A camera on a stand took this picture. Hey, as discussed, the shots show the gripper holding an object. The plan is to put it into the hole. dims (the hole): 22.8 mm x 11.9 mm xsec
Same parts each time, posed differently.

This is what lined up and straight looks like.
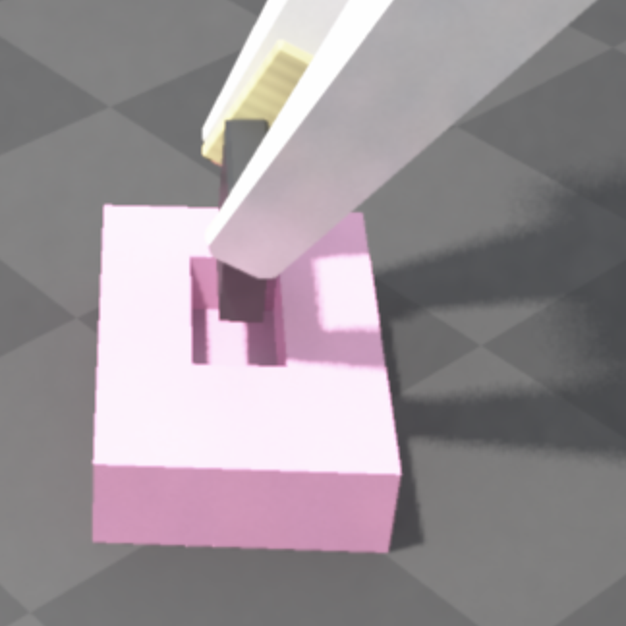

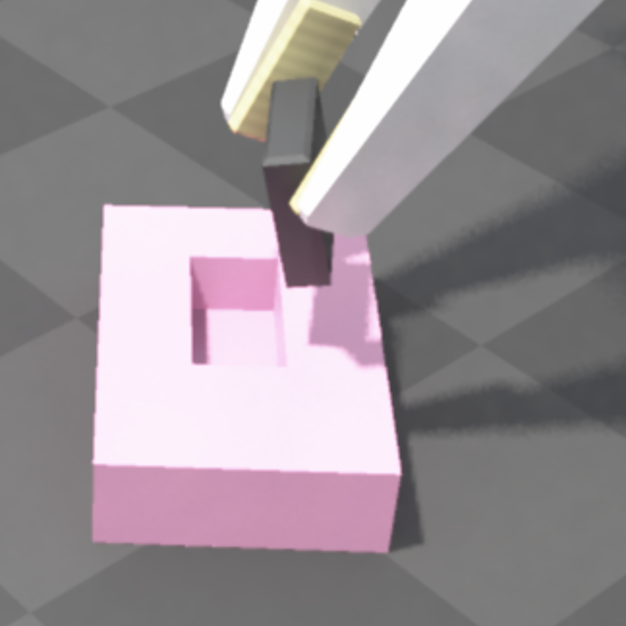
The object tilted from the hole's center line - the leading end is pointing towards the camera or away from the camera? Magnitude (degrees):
5° away
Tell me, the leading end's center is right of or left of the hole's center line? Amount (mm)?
9 mm right
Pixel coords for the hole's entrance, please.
(236, 309)
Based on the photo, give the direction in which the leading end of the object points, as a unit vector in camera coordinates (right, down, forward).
[0.24, 0.72, 0.65]

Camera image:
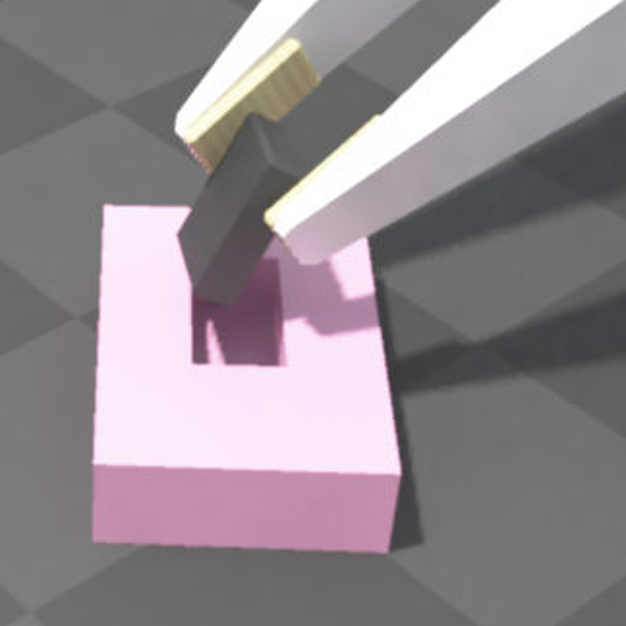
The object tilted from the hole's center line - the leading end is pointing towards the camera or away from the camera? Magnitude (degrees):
15° towards
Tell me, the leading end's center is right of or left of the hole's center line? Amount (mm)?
5 mm left
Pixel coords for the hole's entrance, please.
(236, 309)
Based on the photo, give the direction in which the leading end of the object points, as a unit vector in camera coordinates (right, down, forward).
[-0.44, 0.79, 0.42]

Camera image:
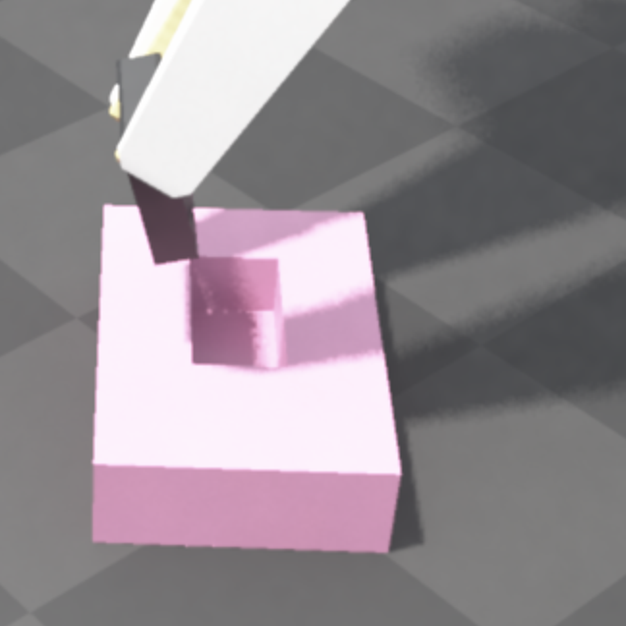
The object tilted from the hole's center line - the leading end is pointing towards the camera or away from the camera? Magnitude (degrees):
10° away
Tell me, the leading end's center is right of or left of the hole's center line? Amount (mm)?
9 mm left
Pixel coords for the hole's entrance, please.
(236, 309)
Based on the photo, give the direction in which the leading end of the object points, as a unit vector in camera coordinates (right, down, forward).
[0.25, 0.66, 0.71]

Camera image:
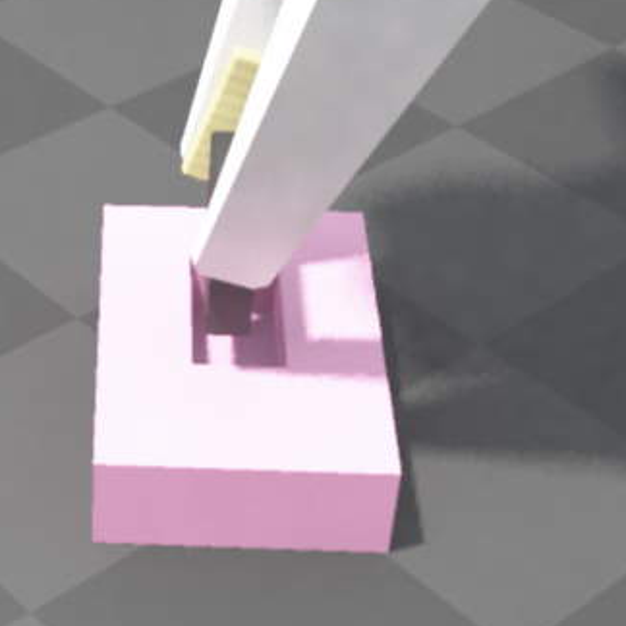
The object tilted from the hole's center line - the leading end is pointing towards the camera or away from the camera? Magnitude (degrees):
0°
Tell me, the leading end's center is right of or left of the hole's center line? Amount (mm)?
1 mm left
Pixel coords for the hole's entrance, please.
(236, 309)
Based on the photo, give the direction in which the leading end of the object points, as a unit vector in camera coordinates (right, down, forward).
[0.02, 0.78, 0.63]

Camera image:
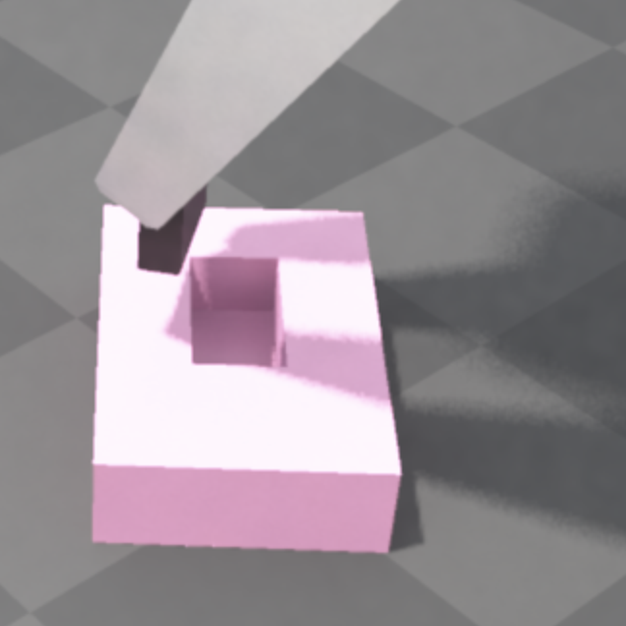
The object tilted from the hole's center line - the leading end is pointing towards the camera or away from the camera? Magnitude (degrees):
3° towards
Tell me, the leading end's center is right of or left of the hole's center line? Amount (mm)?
9 mm left
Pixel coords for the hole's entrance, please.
(236, 309)
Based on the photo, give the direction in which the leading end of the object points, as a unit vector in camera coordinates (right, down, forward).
[0.01, 0.81, 0.59]

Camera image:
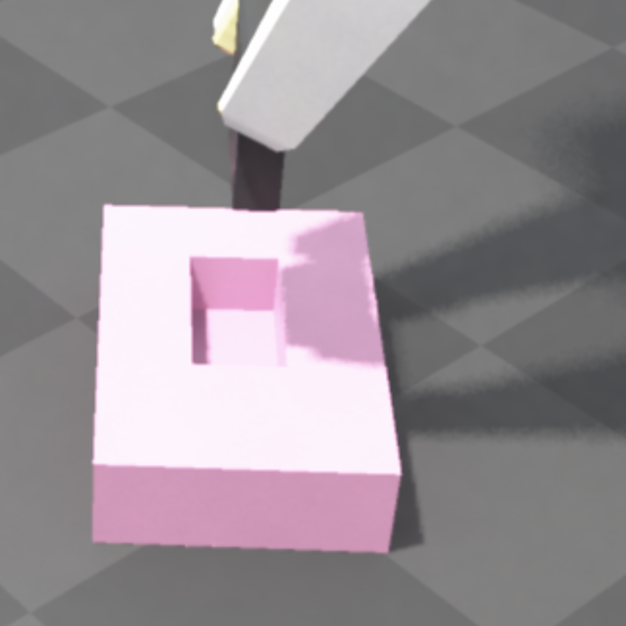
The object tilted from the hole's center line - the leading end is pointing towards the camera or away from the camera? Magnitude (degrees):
0°
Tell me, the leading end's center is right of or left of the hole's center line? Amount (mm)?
1 mm right
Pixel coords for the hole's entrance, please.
(236, 309)
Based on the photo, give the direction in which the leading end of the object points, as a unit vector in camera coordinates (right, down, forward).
[0.01, 0.78, 0.62]

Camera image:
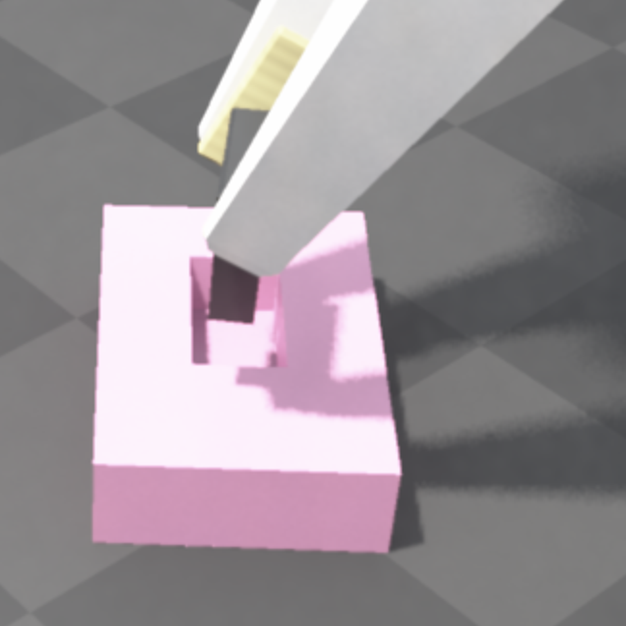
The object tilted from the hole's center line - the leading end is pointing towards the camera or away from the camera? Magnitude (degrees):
6° away
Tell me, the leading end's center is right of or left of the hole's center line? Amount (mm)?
0 mm
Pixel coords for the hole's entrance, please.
(236, 309)
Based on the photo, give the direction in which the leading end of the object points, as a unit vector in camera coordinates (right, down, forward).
[0.02, 0.71, 0.70]
